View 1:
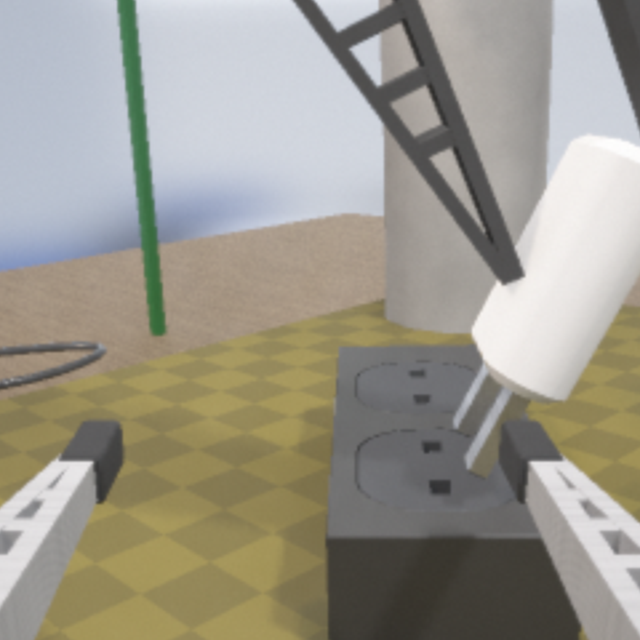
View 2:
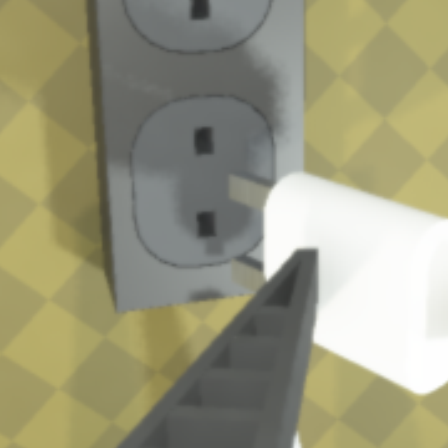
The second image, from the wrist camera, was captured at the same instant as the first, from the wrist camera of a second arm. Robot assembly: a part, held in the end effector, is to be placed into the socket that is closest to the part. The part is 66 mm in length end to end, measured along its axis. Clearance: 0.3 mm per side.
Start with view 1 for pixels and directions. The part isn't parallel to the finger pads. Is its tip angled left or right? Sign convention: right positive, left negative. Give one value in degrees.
-49
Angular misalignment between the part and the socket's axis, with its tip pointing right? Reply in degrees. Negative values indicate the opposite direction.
-26
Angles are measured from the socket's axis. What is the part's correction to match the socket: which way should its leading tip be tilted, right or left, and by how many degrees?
Right, 26 degrees
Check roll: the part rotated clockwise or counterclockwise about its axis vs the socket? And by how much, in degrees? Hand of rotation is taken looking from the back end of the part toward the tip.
0°
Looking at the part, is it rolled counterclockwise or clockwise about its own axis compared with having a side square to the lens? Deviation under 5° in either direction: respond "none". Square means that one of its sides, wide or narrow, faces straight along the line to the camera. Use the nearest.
Counterclockwise
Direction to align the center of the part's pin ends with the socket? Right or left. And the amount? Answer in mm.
6.5 mm left
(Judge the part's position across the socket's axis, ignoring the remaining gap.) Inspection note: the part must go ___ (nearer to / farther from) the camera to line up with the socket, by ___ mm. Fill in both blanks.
Farther from, 8.4 mm
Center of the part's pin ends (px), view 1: [467, 449]
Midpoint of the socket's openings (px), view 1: [436, 465]
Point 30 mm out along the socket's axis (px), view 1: [439, 335]
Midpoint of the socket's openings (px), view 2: [205, 183]
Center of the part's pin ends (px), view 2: [235, 225]
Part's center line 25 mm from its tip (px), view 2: [305, 254]
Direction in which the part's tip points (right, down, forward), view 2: [-0.70, -0.22, 0.68]
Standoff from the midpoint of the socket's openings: 7.8 mm
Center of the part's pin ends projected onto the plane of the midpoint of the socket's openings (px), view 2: [227, 214]
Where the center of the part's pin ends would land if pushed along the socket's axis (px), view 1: [466, 482]
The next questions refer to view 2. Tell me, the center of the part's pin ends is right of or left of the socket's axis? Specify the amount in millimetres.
5.5 mm right
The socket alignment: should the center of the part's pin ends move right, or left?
Left
